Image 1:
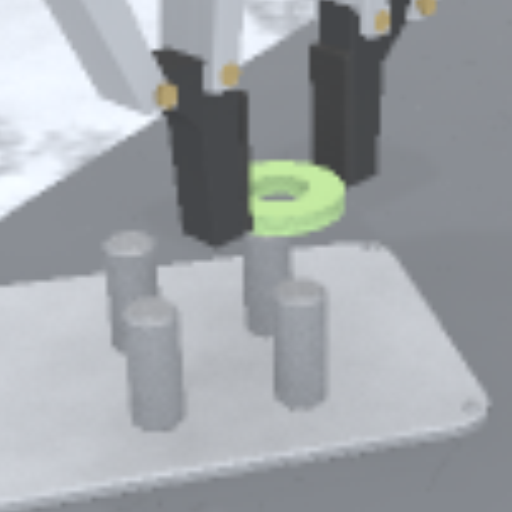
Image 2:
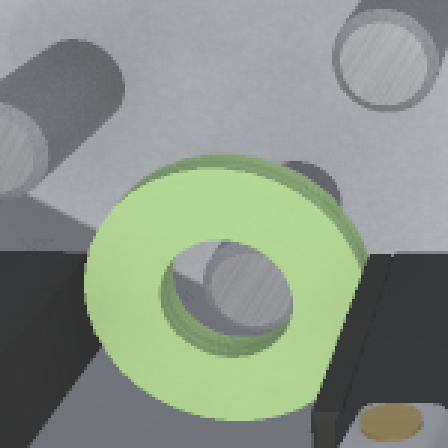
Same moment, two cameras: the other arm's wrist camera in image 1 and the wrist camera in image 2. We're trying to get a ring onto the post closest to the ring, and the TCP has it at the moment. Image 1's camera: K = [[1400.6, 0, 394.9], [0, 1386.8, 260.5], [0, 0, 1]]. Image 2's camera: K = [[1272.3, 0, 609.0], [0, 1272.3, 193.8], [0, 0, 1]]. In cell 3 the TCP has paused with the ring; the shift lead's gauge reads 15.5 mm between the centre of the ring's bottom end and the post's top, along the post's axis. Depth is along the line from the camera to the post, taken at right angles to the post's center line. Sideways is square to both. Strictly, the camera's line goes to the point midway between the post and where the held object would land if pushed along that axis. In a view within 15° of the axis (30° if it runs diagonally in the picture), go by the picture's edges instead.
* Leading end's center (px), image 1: [279, 207]
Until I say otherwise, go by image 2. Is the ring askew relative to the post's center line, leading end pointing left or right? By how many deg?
0 deg
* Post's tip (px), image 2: [251, 289]
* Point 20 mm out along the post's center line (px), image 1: [297, 204]
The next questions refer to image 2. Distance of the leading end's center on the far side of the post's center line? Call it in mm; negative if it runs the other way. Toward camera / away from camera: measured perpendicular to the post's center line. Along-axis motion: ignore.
-9.0
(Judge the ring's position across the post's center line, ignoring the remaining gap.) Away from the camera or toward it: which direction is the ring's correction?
Away from the camera.
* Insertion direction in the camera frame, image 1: [-0.02, 0.88, 0.47]
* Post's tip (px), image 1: [299, 288]
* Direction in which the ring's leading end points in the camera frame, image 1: [-0.01, 0.88, 0.48]
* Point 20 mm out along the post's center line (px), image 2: [205, 376]
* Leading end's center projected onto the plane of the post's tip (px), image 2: [271, 221]
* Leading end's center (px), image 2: [237, 280]
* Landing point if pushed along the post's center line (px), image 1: [280, 270]
